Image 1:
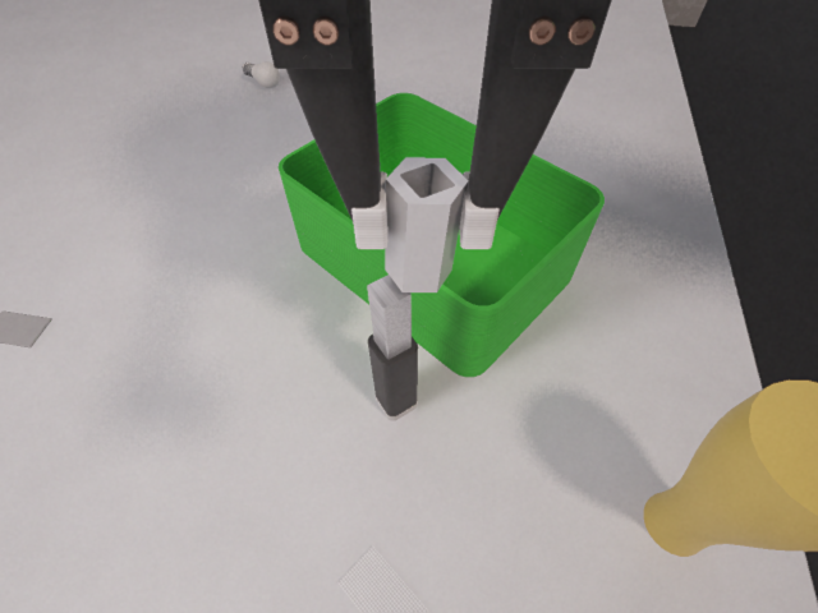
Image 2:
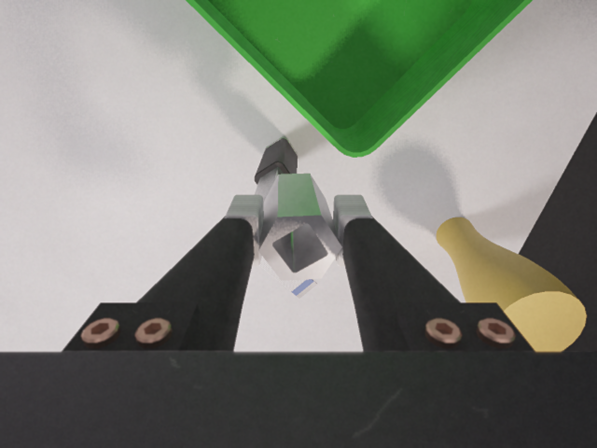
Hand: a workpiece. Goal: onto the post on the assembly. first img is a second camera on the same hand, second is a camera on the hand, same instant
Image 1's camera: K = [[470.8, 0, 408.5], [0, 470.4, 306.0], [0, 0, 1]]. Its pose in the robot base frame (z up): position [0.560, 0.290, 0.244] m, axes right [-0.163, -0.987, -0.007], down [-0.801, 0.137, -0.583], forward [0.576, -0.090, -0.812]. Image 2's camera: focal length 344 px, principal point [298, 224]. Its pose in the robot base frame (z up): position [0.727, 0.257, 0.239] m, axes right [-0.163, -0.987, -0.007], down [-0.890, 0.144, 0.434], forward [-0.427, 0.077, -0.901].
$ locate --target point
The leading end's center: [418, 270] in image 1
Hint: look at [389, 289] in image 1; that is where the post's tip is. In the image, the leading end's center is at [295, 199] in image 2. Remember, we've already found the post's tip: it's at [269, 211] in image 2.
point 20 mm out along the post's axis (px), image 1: [386, 254]
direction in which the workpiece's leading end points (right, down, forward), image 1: [-0.05, 0.59, 0.80]
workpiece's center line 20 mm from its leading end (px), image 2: [297, 218]
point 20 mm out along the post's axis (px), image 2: [264, 232]
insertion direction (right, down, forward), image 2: [0.01, -0.43, 0.90]
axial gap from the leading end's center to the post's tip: 0.31 cm
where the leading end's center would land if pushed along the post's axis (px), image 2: [295, 196]
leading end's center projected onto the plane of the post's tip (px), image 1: [418, 275]

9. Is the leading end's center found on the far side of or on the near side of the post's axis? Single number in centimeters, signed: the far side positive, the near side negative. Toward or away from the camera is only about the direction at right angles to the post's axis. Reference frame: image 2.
-0.85

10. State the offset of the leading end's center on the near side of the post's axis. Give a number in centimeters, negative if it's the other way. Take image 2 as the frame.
0.85

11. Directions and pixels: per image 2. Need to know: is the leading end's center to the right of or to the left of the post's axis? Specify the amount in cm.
1.02 cm right

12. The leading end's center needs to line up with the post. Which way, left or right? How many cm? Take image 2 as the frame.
1.02 cm left

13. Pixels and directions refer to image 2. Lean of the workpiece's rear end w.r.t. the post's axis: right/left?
right

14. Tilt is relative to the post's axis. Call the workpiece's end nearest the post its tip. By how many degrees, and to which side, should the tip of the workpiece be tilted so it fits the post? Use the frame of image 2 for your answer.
3.0° to the right
